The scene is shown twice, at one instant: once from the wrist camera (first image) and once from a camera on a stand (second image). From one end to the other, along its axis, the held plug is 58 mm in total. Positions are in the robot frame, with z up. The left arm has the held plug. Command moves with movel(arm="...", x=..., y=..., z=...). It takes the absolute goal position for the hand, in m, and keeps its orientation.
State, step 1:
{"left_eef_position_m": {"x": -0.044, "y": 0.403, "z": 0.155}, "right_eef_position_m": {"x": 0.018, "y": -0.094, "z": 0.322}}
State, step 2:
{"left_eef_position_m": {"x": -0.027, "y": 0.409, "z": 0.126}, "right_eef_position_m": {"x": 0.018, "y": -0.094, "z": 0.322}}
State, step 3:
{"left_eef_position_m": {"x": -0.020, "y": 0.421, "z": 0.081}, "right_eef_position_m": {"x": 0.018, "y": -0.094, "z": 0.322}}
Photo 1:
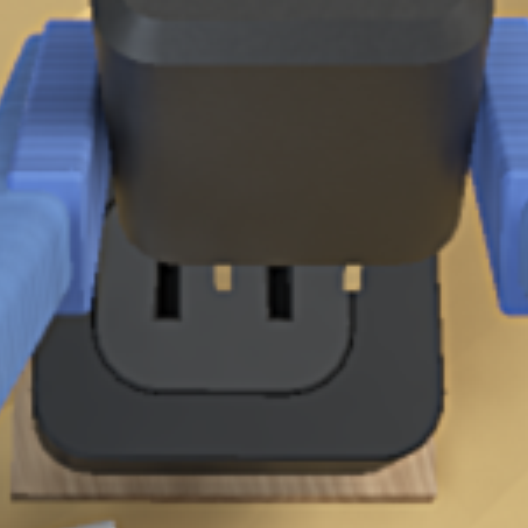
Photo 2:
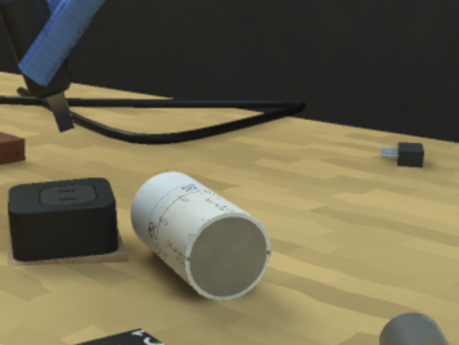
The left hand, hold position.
movel(arm="left", x=-0.020, y=0.421, z=0.081)
